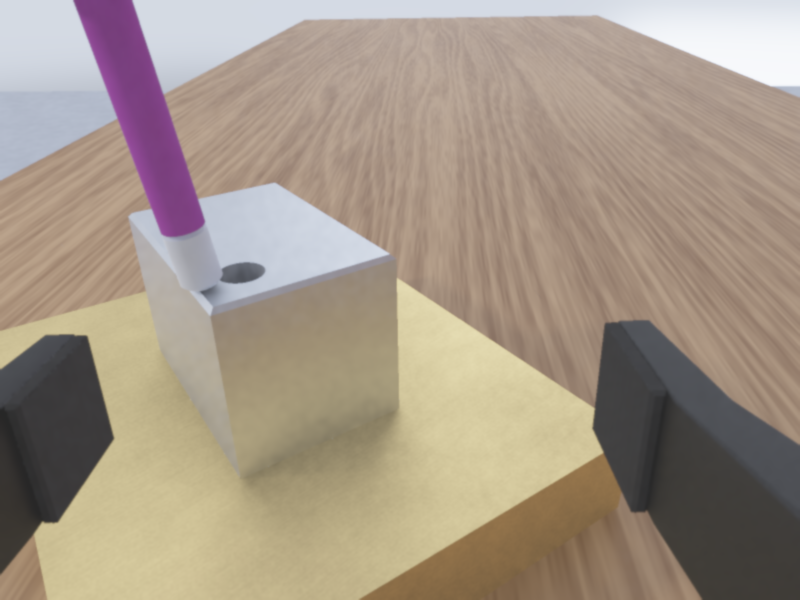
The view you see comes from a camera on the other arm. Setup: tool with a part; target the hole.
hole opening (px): x=241, y=272
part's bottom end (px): x=202, y=282
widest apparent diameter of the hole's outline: 49 px
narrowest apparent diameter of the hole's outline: 21 px
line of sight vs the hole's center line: 64°
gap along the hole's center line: 0.6 mm
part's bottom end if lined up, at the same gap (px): x=240, y=270
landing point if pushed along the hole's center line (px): x=203, y=285
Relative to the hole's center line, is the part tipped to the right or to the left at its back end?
left
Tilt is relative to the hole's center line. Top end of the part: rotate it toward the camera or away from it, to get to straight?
Away
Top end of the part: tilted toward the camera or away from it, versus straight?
Toward
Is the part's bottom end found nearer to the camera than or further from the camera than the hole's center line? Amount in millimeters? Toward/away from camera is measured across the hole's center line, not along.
3.3 mm nearer
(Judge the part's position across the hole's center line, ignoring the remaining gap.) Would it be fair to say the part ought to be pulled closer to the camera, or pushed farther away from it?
pushed
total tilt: 8°
